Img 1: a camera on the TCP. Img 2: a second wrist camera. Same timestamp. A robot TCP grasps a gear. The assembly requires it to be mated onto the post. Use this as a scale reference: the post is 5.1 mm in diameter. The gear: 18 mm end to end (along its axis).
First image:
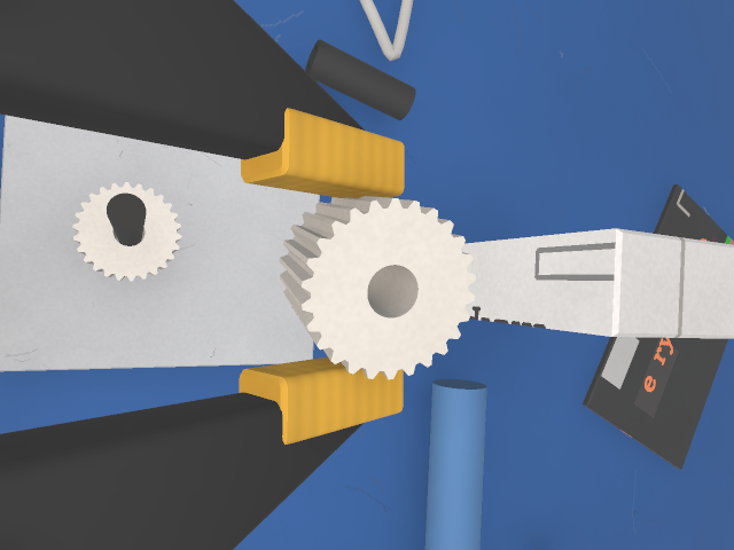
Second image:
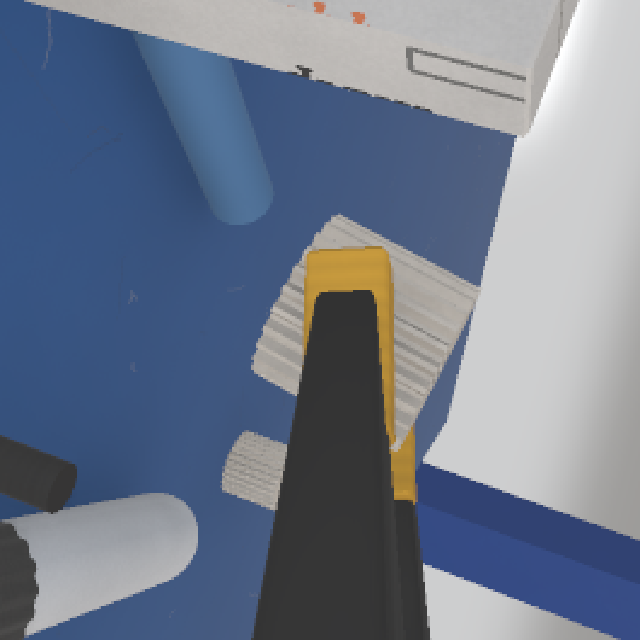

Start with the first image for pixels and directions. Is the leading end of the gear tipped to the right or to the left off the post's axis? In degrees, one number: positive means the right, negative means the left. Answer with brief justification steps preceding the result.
Leading end at [350, 266]
10 mm back along its center line: [371, 278]
If it were straight, that would be at [381, 264]
The difference has a component of 9.3 px to the left
At about 7.26 px/mm, that's 9.3 / 7.26 = 1.3 mm
Its tail end leans asin(1.3 / 10) = 7° that way, so its leading end points to the right
Answer: 7
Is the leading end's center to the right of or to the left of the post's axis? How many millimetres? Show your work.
Leading end at [350, 266], post at [126, 211]
Gap along the axis ≈ 11.7 mm
Pushed straight on, it lands at [322, 267]
Its miss has a component of 195.3 px to the right
Scale that way ≈ 6.73 px/mm
Offset = 195.3 / 6.73 = 29.0 mm
Answer: 29.0 mm right
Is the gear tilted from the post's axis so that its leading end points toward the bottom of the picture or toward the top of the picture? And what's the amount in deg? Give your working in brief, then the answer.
Leading end at [350, 266]
10 mm back along its center line: [371, 278]
If it were straight, that would be at [381, 264]
The difference has a component of 13.7 px toward the bottom of the picture
At about 8.03 px/mm, that's 13.7 / 8.03 = 1.7 mm
Its tail end leans asin(1.7 / 10) = 10° that way, so its leading end points toward the top of the picture
Answer: 10 deg up
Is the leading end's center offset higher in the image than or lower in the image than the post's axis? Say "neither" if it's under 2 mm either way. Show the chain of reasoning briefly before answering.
Leading end at [350, 266], post at [126, 211]
Gap along the axis ≈ 11.7 mm
Pushed straight on, it lands at [322, 267]
Its miss has a component of 50.7 px toward the bottom of the picture
Scale that way ≈ 6.59 px/mm
Offset = 50.7 / 6.59 = 7.7 mm
Answer: lower
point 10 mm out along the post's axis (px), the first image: [125, 201]
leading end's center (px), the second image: [298, 292]
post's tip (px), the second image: [62, 488]
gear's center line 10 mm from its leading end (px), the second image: [375, 334]
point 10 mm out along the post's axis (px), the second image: [150, 524]
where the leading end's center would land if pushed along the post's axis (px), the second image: [207, 262]
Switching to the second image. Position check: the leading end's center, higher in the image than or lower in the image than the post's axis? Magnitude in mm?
27.1 mm higher
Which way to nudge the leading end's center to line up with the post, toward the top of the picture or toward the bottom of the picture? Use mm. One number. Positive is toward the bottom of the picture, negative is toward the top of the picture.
27.1
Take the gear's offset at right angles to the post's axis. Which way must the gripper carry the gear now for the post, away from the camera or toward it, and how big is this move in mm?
Toward the camera, 13.0 mm.
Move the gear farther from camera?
No
